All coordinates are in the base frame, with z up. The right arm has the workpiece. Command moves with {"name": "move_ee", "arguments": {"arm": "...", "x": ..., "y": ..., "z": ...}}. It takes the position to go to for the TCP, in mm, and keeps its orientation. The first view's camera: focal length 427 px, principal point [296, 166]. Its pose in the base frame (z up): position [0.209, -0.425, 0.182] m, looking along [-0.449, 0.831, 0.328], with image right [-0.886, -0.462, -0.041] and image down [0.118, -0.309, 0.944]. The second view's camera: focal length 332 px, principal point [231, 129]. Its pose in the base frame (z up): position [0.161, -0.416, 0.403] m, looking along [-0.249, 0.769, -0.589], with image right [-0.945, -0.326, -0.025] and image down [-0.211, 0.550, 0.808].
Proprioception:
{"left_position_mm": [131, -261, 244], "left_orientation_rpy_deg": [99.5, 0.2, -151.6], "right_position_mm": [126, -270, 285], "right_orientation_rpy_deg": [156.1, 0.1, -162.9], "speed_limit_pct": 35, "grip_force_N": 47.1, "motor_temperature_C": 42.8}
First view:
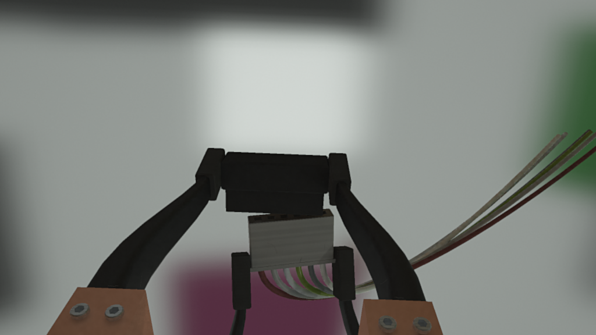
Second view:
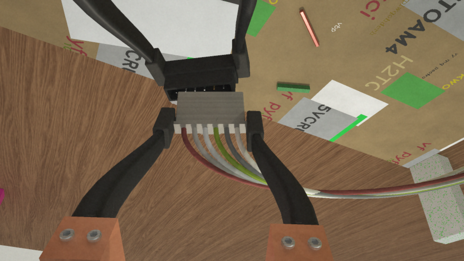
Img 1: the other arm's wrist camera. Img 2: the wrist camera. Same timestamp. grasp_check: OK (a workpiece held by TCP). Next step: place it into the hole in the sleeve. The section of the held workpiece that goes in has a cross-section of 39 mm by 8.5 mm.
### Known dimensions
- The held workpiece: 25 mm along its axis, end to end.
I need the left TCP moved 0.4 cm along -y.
{"name": "move_ee", "arguments": {"arm": "left", "x": 131, "y": -265, "z": 244}}
